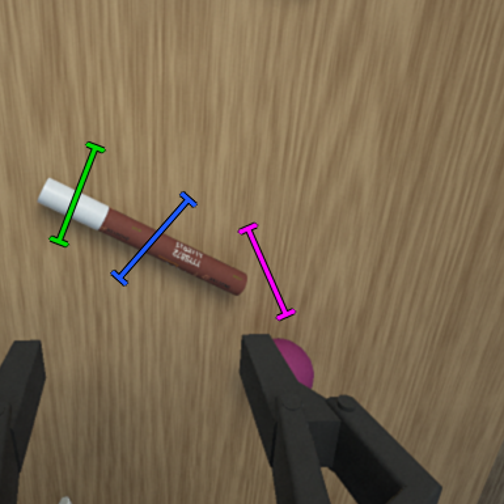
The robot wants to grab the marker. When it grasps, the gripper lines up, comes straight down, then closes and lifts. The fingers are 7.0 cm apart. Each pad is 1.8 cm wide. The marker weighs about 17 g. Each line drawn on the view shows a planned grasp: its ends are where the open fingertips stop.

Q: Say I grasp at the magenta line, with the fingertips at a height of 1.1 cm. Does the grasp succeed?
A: No
